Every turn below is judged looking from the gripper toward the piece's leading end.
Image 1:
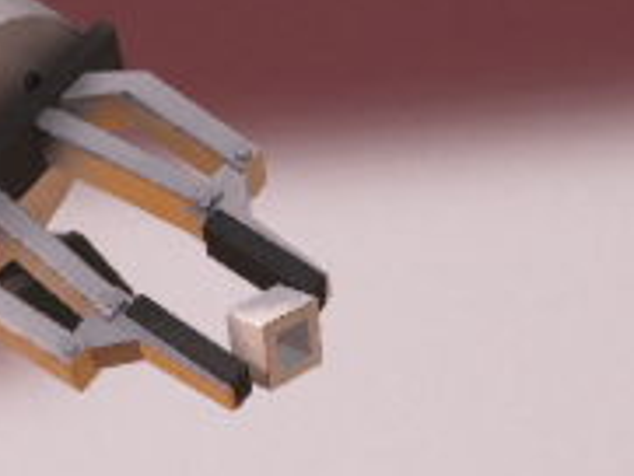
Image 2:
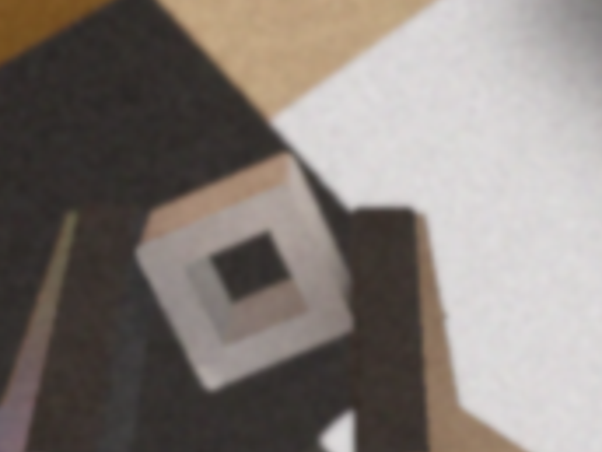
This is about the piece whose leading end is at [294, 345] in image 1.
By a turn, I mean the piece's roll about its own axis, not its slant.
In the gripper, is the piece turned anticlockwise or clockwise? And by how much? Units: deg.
24.0 deg anticlockwise
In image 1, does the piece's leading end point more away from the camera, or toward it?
Toward
